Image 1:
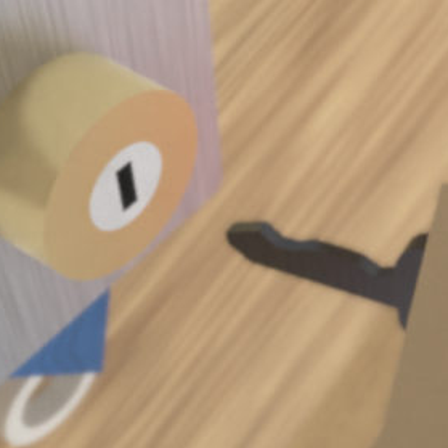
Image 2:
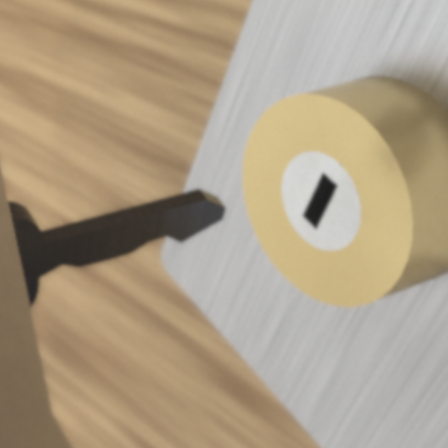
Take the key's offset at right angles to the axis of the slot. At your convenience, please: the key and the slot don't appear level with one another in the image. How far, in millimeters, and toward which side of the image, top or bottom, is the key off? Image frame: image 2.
Toward the top, 2.8 mm
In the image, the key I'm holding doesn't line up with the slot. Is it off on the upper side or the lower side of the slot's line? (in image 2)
upper
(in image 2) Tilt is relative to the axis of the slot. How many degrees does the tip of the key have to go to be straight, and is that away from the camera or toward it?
11°, away from the camera
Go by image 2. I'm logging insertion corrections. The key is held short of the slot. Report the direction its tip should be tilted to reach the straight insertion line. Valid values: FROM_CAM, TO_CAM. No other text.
FROM_CAM
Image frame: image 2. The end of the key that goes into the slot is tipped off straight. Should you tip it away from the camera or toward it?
away
